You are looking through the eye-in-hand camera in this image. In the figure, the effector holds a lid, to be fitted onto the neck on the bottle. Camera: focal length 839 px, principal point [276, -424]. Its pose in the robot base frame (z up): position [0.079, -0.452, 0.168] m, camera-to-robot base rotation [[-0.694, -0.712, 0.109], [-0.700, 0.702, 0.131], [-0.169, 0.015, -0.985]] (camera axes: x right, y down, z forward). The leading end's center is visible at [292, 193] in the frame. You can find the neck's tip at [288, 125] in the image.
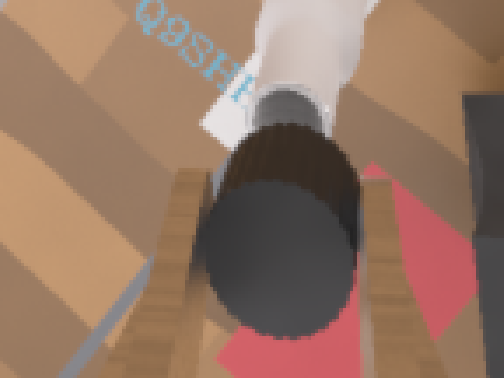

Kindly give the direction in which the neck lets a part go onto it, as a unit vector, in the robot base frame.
[0.00, 0.00, -1.00]
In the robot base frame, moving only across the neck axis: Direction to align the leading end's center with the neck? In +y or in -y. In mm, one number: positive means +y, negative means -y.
0.8
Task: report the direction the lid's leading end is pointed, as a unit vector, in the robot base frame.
[-0.04, 0.03, -1.00]
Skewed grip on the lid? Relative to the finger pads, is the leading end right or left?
Right
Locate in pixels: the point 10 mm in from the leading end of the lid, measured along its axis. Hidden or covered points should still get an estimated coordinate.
[279, 248]
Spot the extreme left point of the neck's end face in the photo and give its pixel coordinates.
[245, 111]
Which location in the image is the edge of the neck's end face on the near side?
[297, 83]
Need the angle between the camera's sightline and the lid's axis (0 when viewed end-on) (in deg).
35.4 degrees
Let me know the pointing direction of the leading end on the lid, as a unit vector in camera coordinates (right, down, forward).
[0.18, 0.03, 0.98]
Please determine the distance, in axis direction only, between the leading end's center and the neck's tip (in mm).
11.6 mm
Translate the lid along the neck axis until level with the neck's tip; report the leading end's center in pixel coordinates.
[304, 136]
